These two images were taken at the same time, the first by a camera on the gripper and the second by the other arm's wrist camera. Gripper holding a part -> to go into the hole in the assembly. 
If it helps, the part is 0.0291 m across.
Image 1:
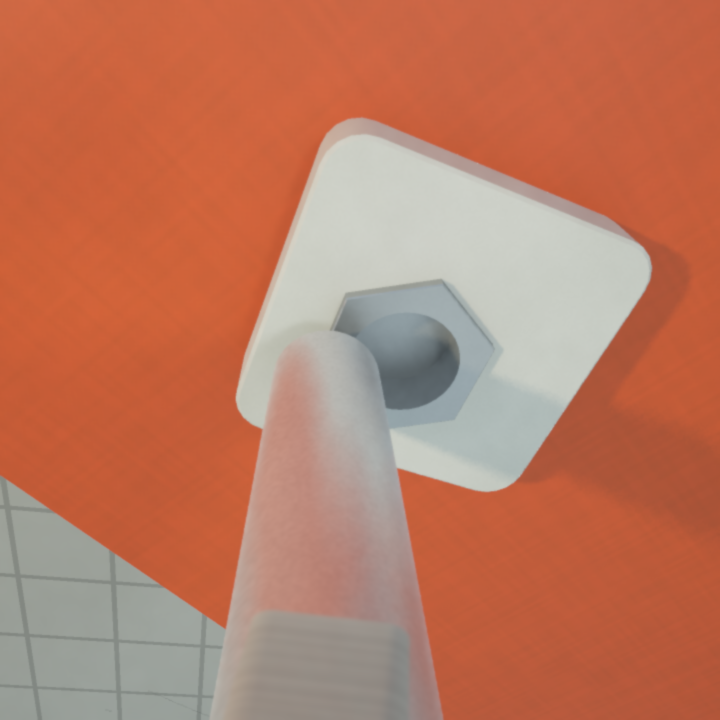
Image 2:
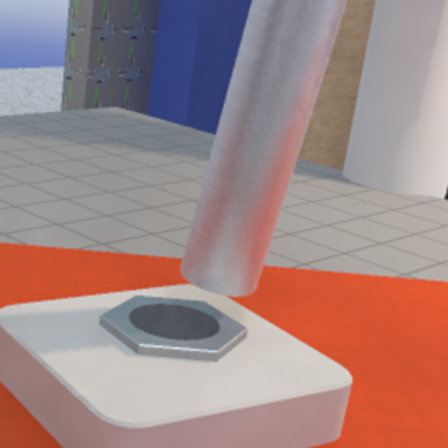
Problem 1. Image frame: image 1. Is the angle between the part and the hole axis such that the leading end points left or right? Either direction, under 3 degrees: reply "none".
none

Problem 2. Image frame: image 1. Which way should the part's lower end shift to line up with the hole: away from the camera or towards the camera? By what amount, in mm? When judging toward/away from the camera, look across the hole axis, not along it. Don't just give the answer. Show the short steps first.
Image 1: leading end at [326, 380], hole at [403, 363]
Image 2: leading end at [218, 277], hole at [174, 321]
Let g be the gap along the axis, d the offset away from image 1's camera, and s the offset to the right in image 1
s ≈ -22.2 mm
In image 1 it looks 0.8 mm out along the axis: 0.53 g + 0.85 d + 0.09 s = 0.8
In image 2 it looks 18.3 mm out along the axis: 0.93 g + 0.17 d - 0.34 s = 18.3
Solving: g = 12.4 mm, d = -4.4 mm
So: Away, 4.4 mm

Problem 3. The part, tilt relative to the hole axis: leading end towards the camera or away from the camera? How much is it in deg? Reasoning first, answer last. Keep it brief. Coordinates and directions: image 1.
If it were straight, the part would be seen about 33° from end-on
It's seen about 24° from end-on
Its tail end leans 33 - 24 = 9° towards the camera, so its leading end points away from the camera
So: Away, 9 degrees

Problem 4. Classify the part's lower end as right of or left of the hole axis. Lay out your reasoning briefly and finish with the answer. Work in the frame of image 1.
Leading end at [326, 380], hole at [403, 363]
Gap along the axis ≈ 12.5 mm
Pushed straight in, it lands at [326, 357]
Its miss has a component of 76.2 px left
Scale that way ≈ 3.44 px/mm
Offset = 76.2 / 3.44 = 22.2 mm
So: Left

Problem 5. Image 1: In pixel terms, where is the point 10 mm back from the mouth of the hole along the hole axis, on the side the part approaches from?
[407, 381]

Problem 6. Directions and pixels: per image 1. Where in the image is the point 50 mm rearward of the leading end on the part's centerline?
[326, 482]

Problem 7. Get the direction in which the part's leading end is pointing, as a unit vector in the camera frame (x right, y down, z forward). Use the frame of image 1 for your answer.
[-0.05, -0.39, 0.92]

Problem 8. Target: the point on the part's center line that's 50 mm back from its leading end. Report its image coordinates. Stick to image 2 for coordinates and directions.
[255, 149]

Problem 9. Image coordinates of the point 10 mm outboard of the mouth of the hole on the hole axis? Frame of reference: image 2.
[177, 295]

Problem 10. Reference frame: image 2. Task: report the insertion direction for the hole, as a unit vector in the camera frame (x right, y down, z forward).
[-0.09, 0.91, 0.40]

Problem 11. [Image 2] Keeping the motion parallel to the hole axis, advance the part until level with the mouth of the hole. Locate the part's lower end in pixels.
[213, 308]

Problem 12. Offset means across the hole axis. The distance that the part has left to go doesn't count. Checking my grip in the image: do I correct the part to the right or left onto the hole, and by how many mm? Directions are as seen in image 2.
Left, 13.5 mm

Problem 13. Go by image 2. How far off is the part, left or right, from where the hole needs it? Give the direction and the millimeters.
13.5 mm right
